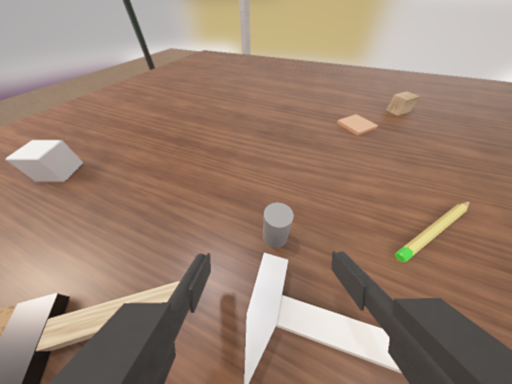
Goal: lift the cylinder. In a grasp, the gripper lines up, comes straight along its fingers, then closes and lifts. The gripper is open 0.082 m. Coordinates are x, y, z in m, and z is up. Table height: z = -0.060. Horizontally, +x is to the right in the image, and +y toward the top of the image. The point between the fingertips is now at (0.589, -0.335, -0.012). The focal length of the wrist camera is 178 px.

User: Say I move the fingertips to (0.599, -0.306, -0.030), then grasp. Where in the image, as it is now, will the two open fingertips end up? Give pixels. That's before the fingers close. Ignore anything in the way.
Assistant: (232, 234) and (327, 233)

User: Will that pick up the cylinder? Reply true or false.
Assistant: false
